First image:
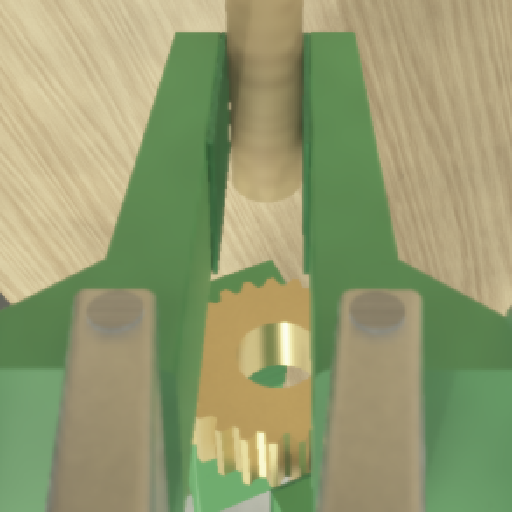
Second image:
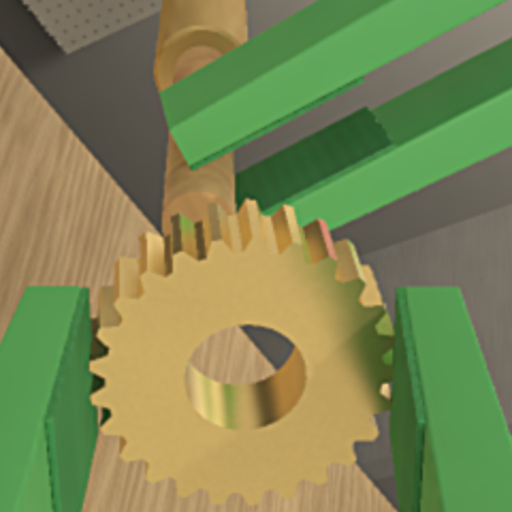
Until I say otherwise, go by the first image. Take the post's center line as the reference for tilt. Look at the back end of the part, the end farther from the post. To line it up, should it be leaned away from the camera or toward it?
Away
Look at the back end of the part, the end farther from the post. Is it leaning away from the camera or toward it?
Toward it
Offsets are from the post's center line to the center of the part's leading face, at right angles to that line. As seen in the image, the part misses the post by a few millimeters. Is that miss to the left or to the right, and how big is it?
To the right, 1.3 mm
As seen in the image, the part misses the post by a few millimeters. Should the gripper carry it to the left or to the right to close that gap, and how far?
To the left, 1.3 mm
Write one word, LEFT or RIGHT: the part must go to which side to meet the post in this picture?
LEFT
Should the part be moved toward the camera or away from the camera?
away from the camera
